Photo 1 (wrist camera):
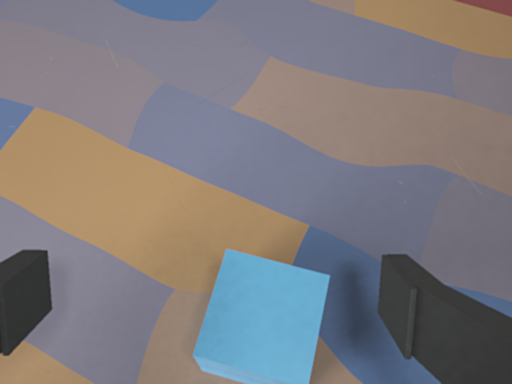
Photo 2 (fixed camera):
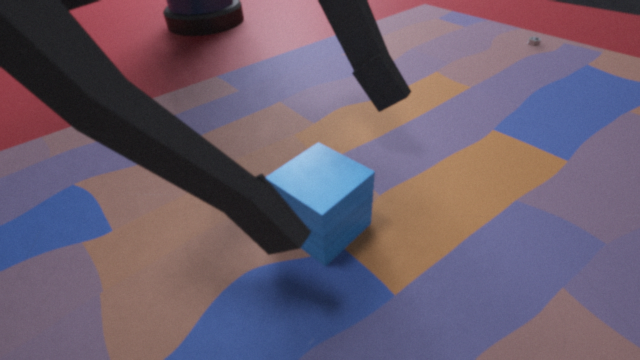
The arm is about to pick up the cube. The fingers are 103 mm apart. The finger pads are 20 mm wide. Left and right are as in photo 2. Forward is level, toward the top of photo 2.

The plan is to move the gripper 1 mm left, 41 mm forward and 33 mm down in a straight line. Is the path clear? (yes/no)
no
